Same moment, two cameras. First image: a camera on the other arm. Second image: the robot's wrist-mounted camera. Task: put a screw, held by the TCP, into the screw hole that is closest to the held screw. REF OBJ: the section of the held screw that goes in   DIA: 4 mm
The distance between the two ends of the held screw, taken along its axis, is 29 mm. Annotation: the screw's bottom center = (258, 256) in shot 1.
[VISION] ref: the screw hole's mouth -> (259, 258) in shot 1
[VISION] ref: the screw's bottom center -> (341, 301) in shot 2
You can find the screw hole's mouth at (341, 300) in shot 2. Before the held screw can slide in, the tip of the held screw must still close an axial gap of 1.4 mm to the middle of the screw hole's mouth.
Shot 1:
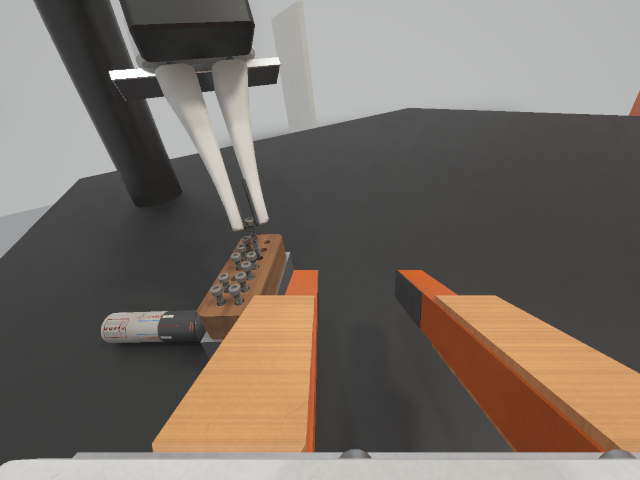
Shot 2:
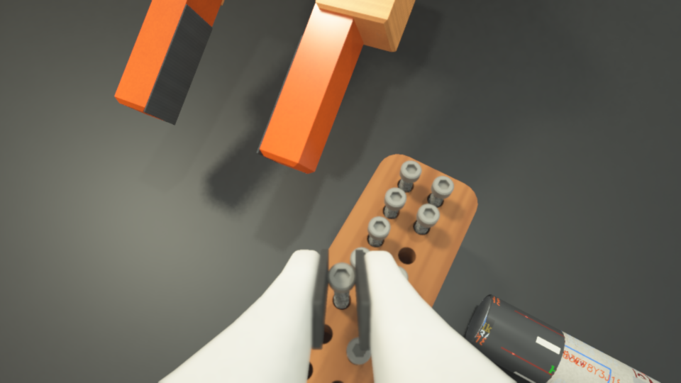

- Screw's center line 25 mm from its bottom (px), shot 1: (250, 224)
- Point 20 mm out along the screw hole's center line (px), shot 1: (252, 233)
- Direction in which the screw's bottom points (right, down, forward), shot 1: [0.10, 0.85, 0.51]
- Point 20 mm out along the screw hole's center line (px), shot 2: (343, 283)
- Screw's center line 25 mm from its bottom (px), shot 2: (341, 279)
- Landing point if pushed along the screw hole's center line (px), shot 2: (341, 302)
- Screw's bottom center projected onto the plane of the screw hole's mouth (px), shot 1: (259, 257)
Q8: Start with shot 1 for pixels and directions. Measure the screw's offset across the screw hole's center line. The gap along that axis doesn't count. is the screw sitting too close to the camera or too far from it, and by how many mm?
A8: too far from the camera, 0.7 mm
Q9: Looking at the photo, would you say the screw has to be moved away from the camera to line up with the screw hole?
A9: No
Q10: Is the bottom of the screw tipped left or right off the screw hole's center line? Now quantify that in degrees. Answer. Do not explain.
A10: Left, 1°
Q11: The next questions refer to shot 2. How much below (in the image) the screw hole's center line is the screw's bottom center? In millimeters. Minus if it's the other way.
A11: 0.7
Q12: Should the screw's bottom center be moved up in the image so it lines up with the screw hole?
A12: Yes
